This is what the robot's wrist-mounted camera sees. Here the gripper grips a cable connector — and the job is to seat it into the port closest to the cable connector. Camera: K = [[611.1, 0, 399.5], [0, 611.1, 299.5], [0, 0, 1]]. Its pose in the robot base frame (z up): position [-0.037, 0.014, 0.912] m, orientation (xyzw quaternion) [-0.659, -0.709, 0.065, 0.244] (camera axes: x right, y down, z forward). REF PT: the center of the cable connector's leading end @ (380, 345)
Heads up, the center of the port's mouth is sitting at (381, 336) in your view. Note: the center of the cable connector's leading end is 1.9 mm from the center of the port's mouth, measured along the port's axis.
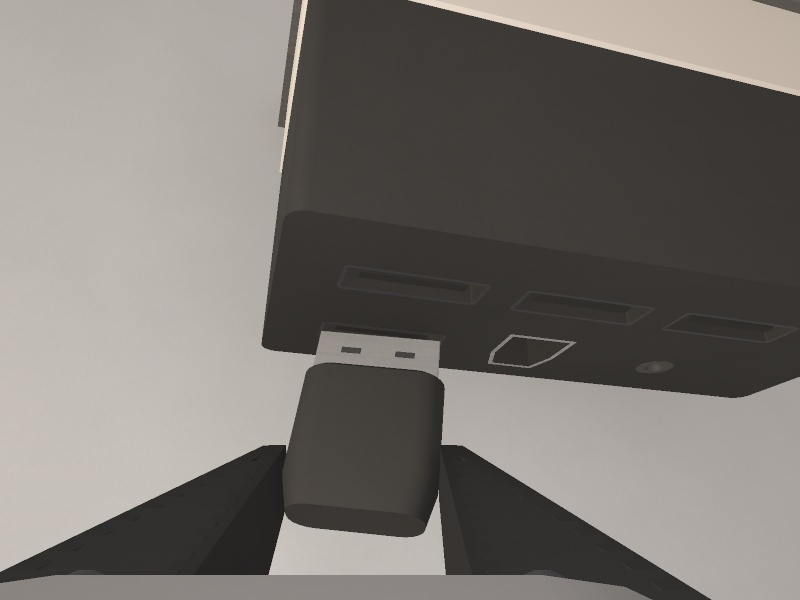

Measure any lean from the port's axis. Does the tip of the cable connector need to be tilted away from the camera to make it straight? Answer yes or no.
no
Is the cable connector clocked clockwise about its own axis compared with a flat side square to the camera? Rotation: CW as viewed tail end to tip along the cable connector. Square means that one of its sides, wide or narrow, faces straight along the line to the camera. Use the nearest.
No
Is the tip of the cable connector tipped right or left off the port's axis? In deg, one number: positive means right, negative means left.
+6
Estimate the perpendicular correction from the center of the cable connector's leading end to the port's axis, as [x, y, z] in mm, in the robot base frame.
[0.0, 0.1, 0.0]
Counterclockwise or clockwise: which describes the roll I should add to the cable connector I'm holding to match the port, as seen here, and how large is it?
Clockwise, 15°.
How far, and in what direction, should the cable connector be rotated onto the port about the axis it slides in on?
15 degrees clockwise
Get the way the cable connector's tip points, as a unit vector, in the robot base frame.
[-0.96, 0.15, -0.23]
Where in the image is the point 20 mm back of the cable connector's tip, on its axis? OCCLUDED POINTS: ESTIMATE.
(367, 435)
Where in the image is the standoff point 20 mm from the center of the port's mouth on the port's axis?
(378, 435)
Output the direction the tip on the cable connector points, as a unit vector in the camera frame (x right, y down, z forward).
[0.10, -0.76, 0.65]
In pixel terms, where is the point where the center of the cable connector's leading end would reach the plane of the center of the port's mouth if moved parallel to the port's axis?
(381, 336)
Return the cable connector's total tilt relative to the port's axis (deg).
16
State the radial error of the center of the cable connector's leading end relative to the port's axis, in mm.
0.1
